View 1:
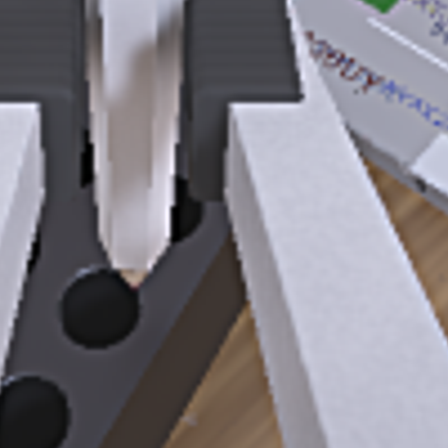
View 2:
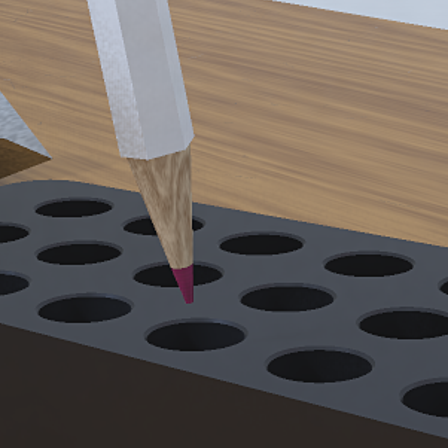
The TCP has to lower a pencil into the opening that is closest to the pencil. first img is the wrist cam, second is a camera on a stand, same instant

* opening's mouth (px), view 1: x=99, y=306
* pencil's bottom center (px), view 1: x=134, y=285
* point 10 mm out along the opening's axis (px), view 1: x=91, y=280
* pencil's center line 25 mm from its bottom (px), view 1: x=134, y=235
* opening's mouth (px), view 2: x=195, y=334
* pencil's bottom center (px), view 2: x=189, y=302
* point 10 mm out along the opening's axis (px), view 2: x=193, y=267
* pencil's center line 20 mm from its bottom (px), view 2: x=161, y=167
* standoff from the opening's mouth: 6.9 mm
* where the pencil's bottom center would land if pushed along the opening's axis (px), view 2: x=191, y=349
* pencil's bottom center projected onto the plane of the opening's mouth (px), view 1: x=138, y=303

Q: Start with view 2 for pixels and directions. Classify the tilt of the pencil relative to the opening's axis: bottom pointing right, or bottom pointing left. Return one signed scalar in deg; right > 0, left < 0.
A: 9

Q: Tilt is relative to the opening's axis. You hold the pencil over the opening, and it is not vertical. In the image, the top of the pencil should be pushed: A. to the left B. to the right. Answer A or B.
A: B

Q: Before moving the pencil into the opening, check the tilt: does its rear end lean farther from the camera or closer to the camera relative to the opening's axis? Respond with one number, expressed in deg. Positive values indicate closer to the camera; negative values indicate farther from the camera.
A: 5

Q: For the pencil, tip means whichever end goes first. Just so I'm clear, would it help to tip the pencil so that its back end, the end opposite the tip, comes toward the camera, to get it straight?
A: No

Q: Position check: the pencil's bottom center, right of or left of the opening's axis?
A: left

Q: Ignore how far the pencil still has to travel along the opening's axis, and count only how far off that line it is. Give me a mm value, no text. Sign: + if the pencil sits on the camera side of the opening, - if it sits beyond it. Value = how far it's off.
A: 6.8

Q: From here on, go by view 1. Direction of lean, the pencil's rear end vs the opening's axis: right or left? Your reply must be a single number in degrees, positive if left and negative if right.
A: -4
